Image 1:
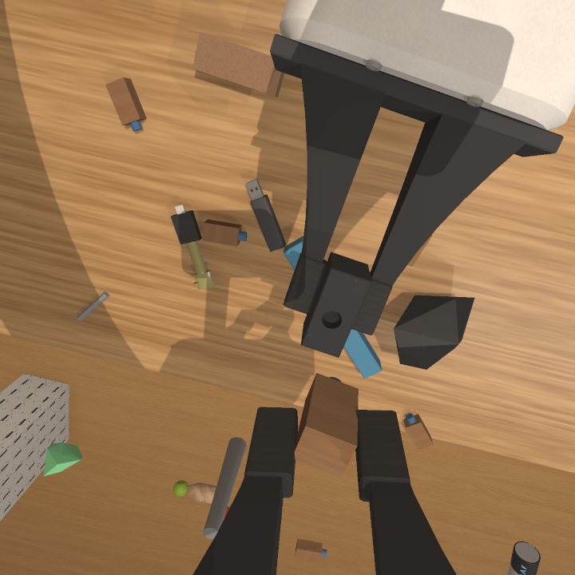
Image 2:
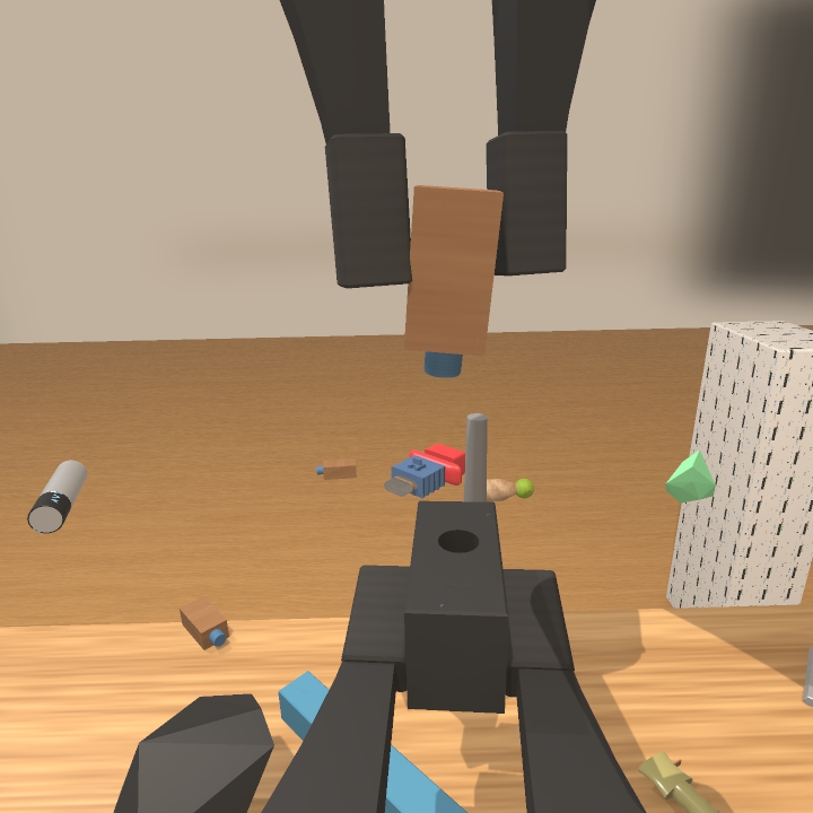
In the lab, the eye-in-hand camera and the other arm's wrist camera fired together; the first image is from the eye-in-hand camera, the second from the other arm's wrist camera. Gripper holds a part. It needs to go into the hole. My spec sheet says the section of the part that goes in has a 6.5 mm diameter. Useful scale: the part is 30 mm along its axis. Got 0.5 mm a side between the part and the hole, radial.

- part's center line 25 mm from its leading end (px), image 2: [455, 222]
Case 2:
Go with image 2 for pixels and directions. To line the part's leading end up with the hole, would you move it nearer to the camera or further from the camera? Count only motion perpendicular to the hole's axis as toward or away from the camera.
nearer
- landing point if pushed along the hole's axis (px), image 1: [332, 339]
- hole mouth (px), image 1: [331, 319]
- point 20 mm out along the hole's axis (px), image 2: [459, 438]
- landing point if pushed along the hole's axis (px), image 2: [443, 518]
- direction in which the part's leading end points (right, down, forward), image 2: [-0.06, 0.92, 0.38]
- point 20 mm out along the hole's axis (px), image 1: [332, 347]
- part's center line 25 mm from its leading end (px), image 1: [325, 438]
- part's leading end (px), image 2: [442, 372]
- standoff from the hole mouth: 2.91 cm
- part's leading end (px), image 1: [332, 385]
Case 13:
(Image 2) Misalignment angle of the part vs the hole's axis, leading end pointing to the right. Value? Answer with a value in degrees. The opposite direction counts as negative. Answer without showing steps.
-5
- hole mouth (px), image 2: [458, 541]
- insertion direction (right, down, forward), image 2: [0.03, 0.94, 0.35]
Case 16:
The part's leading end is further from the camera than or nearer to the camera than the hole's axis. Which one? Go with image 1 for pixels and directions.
further
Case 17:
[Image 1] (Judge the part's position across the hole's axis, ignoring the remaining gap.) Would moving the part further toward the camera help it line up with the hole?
Yes
